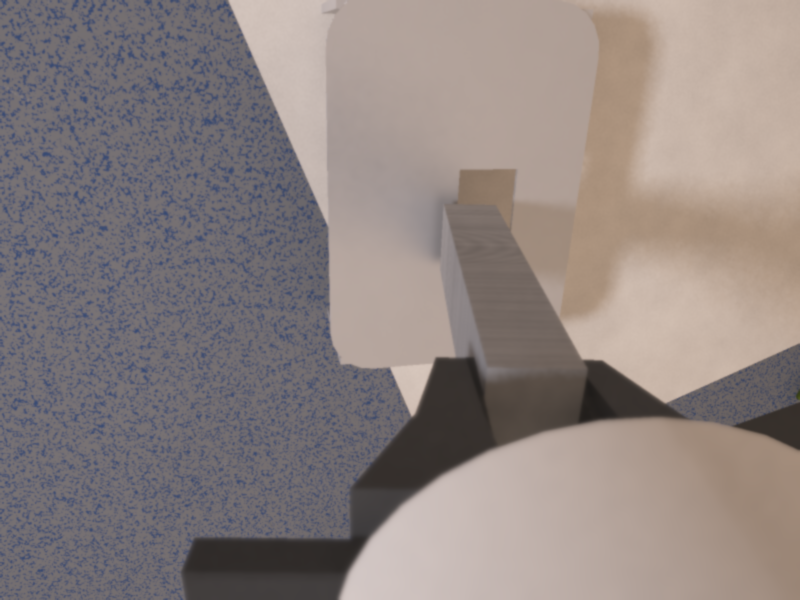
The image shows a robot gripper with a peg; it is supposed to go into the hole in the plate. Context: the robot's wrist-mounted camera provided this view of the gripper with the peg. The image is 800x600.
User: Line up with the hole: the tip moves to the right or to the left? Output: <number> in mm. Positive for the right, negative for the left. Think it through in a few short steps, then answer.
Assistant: Tip at (467, 238), hole at (485, 208)
Gap along the axis ≈ 6.2 mm
Pushed straight in, it lands at (461, 232)
Its miss has a component of 22.7 px to the left
Scale that way ≈ 2.71 px/mm
Offset = 22.7 / 2.71 = 8.4 mm
Final answer: +8.4
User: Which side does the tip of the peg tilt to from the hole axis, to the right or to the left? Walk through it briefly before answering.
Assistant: Tip at (467, 238)
50 mm back along its center line: (487, 297)
If it were straight, that would be at (524, 294)
The difference has a component of 36.2 px to the left
At about 3.51 px/mm, that's 36.2 / 3.51 = 10.3 mm
Its back end leans asin(10.3 / 50) = 12° that way, so its tip points to the right
Final answer: right
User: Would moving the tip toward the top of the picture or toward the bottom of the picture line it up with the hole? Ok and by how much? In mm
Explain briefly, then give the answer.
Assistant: Tip at (467, 238), hole at (485, 208)
Gap along the axis ≈ 6.2 mm
Pushed straight in, it lands at (461, 232)
Its miss has a component of 23.3 px toward the bottom of the picture
Scale that way ≈ 2.76 px/mm
Offset = 23.3 / 2.76 = 8.4 mm
Final answer: 8.4 mm up
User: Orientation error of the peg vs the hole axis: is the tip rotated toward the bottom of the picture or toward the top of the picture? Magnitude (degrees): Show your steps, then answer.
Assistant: Tip at (467, 238)
50 mm back along its center line: (487, 297)
If it were straight, that would be at (524, 294)
The difference has a component of 1.5 px toward the bottom of the picture
At about 3.42 px/mm, that's 1.5 / 3.42 = 0.4 mm
Its back end leans asin(0.4 / 50) = 0° that way
Final answer: 0 degrees
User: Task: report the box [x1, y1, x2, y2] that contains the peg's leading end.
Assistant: [440, 203, 495, 270]
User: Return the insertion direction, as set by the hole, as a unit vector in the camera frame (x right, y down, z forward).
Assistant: [-0.22, -0.40, 0.89]
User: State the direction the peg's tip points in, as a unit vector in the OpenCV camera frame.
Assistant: [-0.01, -0.42, 0.91]
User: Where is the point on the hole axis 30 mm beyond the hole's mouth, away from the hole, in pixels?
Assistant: (518, 233)
